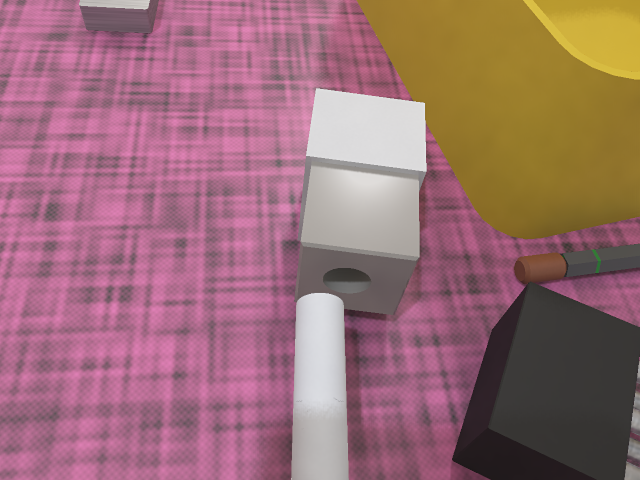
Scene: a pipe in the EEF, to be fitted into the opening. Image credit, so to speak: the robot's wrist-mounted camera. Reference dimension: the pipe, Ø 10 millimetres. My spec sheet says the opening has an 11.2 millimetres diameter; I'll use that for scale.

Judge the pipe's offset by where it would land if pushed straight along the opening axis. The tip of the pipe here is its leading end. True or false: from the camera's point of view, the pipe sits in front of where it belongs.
True
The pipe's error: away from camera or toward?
Toward the camera.
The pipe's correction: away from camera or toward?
Away from the camera.
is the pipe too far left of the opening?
yes
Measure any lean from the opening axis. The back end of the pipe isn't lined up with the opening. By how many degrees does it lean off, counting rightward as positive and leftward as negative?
+5.3°
